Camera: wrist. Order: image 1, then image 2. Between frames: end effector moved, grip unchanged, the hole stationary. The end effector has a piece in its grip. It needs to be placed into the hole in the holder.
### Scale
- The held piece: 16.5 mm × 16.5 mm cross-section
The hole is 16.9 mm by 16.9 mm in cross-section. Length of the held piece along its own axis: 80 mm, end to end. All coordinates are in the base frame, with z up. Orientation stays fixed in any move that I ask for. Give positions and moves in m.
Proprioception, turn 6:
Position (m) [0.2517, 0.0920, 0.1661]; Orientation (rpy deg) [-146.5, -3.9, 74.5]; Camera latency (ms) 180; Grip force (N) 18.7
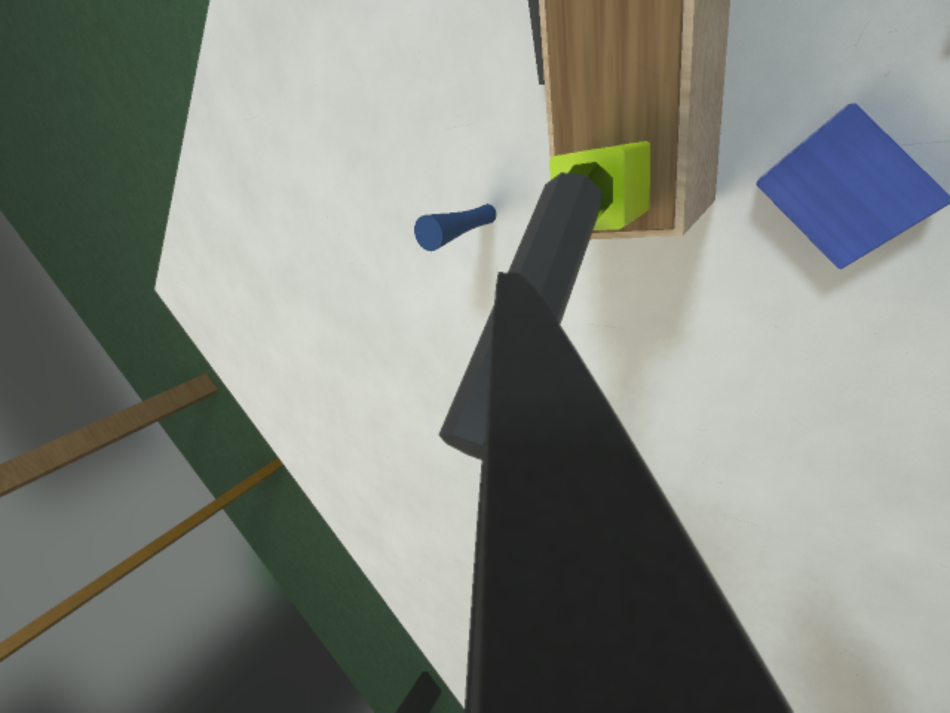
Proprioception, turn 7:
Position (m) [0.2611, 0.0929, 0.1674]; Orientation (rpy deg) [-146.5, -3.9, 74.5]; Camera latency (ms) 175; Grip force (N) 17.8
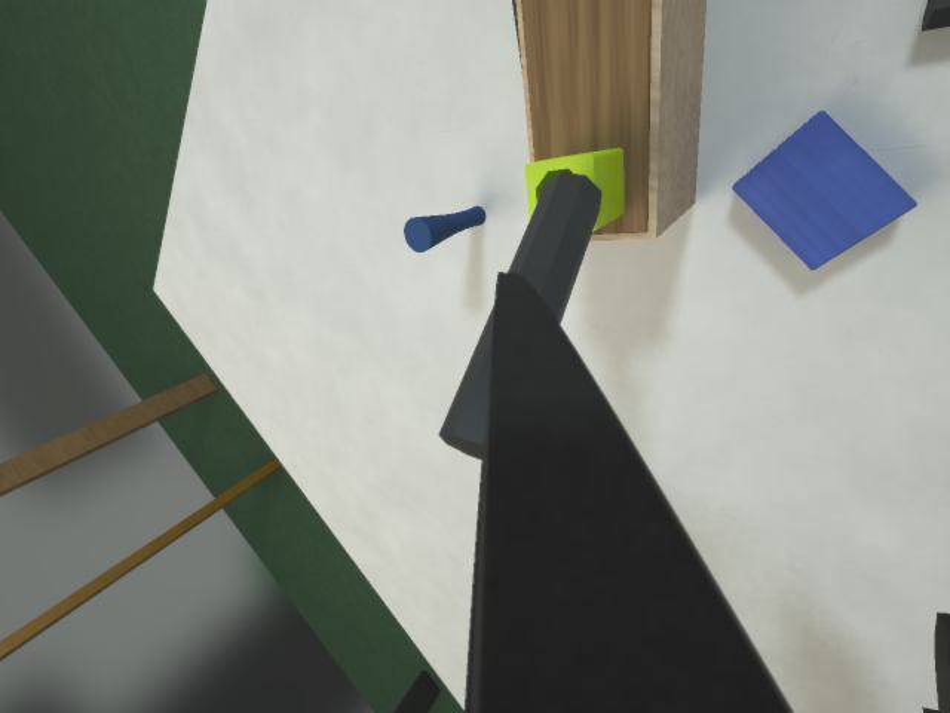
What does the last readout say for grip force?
17.8 N
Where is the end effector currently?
[0.2611, 0.0929, 0.1674]
